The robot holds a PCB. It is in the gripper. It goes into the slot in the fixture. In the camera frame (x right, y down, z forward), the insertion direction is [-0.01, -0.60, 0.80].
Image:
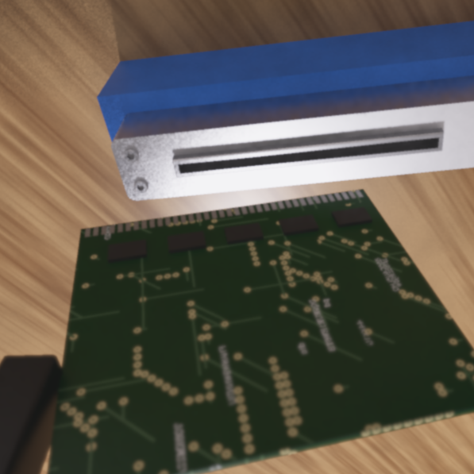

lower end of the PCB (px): (228, 210)
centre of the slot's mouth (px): (306, 156)
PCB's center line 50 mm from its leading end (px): (268, 355)
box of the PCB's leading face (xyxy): [87, 189, 357, 232]
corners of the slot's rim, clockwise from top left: (177, 164), (439, 137), (438, 148), (180, 174)
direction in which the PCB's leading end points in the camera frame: [-0.22, -0.57, 0.80]
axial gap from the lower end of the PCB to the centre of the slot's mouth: 22.2 mm
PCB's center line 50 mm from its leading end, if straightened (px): (213, 364)
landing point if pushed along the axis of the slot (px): (232, 167)
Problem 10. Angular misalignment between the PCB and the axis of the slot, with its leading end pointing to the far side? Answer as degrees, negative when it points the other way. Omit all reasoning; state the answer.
1
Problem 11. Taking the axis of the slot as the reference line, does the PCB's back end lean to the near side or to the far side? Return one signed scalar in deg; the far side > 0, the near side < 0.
-1
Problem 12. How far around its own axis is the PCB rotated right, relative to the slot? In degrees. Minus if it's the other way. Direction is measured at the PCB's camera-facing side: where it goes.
5
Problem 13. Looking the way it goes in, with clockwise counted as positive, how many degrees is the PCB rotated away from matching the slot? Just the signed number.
+5
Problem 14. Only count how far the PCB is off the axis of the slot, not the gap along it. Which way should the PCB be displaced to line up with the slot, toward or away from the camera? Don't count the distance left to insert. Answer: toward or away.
toward
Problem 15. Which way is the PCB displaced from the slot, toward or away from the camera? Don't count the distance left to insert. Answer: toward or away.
away
